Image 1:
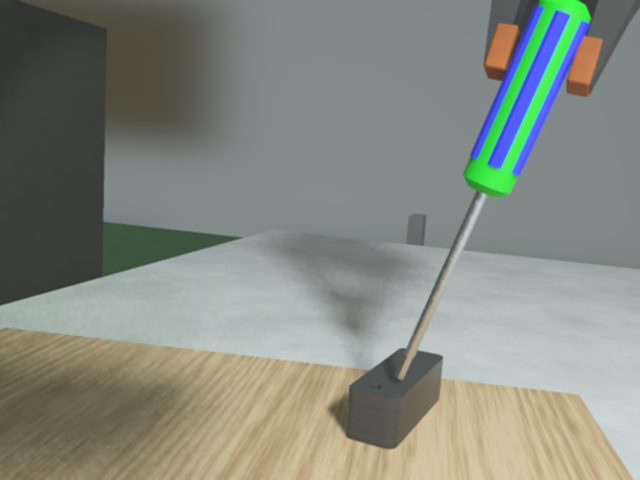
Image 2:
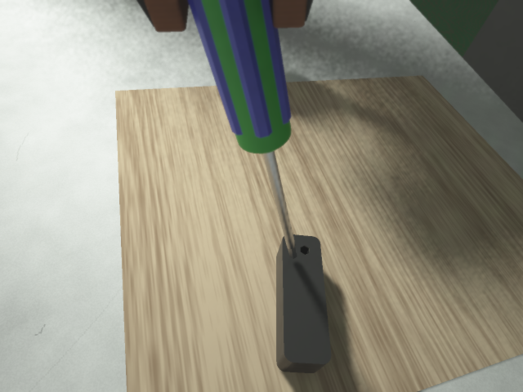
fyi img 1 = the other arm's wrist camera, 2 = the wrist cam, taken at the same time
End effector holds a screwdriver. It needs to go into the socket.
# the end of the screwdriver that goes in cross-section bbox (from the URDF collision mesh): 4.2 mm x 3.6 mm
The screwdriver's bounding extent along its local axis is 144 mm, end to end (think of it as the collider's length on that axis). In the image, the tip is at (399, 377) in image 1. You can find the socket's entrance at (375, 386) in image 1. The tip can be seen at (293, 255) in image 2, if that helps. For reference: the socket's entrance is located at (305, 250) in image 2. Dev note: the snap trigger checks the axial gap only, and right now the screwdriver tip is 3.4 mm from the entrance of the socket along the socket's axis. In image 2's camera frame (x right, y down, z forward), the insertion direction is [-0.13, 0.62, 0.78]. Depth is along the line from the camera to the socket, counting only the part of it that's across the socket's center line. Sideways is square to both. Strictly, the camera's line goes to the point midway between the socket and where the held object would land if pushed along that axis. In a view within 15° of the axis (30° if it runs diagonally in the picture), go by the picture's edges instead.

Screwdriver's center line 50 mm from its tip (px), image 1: (451, 261)
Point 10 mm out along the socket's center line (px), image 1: (377, 360)
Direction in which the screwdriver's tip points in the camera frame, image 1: [-0.35, 0.90, 0.27]
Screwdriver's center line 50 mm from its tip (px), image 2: (278, 193)
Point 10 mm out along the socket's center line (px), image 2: (309, 240)
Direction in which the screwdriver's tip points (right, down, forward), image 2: [0.19, 0.62, 0.76]
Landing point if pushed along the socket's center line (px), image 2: (292, 258)
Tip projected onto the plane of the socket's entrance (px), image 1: (398, 385)

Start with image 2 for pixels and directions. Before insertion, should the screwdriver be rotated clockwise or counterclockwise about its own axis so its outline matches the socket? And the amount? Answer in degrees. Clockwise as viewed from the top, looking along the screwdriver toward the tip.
Unclear from this view: probably between 18° clockwise and 12° counterclockwise. I'd look again from closer, or from another side.

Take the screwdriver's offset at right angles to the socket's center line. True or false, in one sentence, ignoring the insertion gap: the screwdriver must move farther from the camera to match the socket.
True, it must move farther from the camera.

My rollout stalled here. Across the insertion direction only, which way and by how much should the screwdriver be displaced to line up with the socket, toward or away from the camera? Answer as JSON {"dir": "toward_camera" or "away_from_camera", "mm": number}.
{"dir": "away_from_camera", "mm": 7.9}

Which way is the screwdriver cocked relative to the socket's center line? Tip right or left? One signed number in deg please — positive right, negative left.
+17

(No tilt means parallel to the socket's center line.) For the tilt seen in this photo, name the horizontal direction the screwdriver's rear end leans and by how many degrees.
Left, 17°
